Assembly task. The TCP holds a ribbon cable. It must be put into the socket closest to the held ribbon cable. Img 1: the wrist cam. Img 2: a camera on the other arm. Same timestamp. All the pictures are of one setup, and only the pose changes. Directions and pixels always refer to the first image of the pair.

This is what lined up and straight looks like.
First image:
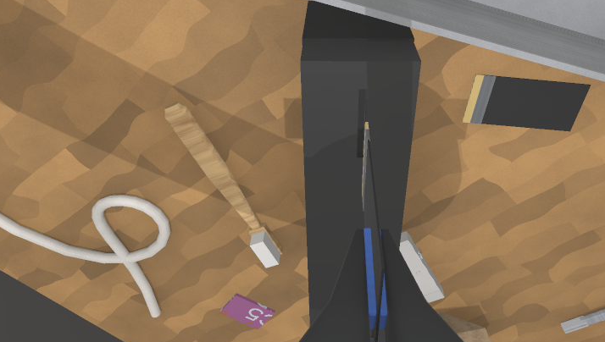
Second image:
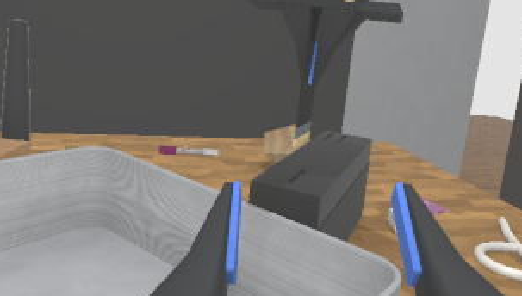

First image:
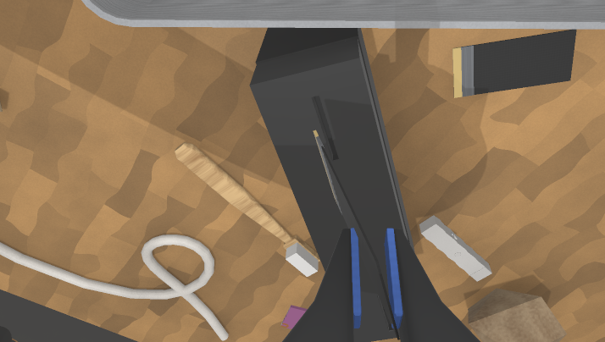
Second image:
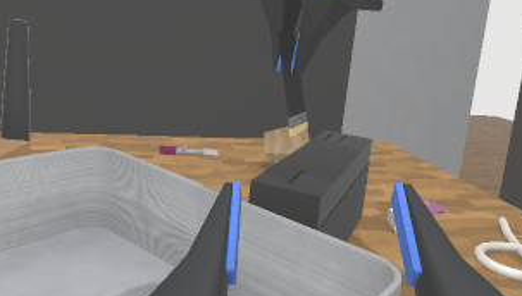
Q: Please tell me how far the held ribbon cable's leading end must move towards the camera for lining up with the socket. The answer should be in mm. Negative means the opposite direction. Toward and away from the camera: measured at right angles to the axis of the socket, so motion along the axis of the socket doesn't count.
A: -2.9

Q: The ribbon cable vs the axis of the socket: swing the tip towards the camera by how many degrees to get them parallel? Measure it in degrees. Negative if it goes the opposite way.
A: 4.1

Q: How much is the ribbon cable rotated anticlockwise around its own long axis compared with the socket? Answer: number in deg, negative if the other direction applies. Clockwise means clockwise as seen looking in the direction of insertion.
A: -1.1

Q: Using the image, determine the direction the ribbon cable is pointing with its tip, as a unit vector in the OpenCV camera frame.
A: [-0.24, -0.48, 0.84]

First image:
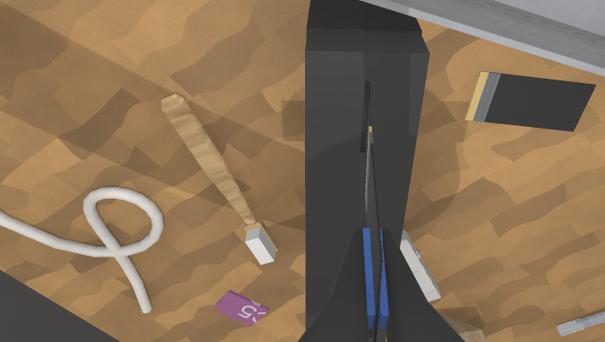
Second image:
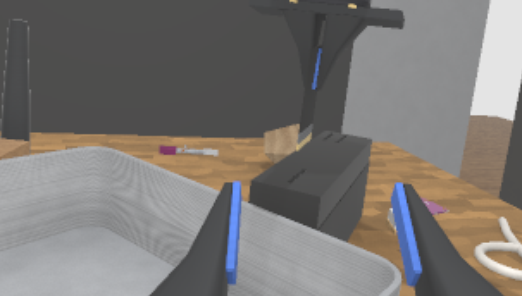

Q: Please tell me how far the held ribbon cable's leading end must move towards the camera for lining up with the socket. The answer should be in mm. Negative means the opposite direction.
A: 6.2

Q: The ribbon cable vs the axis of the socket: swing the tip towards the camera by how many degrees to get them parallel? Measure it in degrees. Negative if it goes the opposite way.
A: 3.5

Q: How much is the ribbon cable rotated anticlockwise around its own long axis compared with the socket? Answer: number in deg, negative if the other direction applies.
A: 1.5

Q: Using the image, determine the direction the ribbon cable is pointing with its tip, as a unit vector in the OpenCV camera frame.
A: [0.04, -0.50, 0.86]

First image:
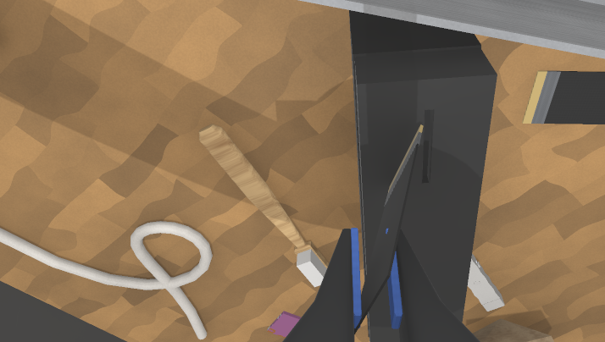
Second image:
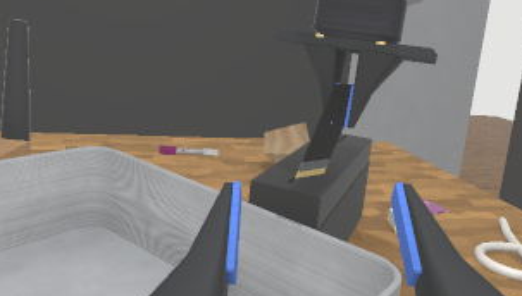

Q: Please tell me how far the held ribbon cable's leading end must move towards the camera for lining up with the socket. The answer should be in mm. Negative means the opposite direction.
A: 0.5

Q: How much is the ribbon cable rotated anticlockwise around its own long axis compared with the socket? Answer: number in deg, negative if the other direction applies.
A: -20.4

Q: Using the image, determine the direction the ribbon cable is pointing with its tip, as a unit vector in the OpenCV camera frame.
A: [0.27, -0.56, 0.78]
